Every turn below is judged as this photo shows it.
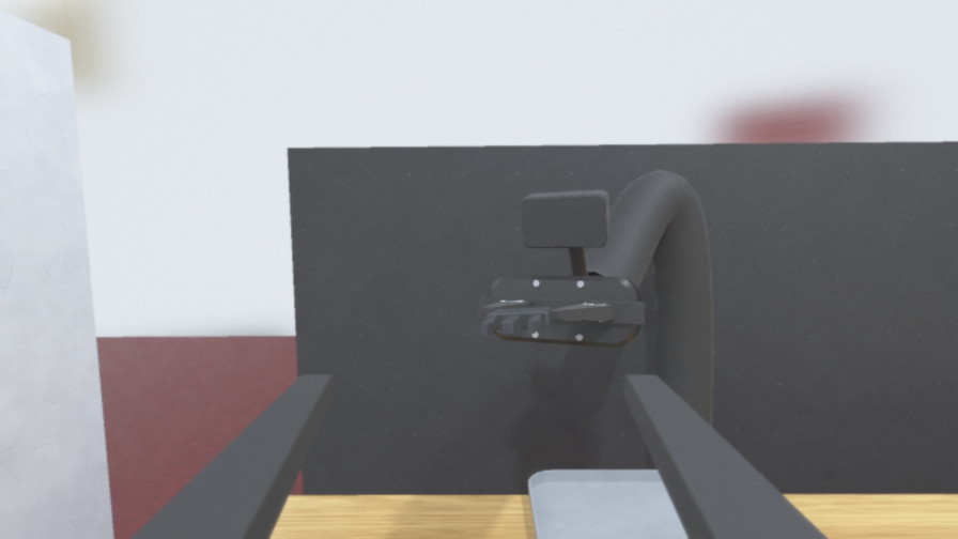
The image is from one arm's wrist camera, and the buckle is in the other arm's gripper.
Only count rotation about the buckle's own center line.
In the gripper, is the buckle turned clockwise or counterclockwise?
Counterclockwise
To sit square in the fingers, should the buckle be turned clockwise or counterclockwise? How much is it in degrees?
Clockwise, 4°
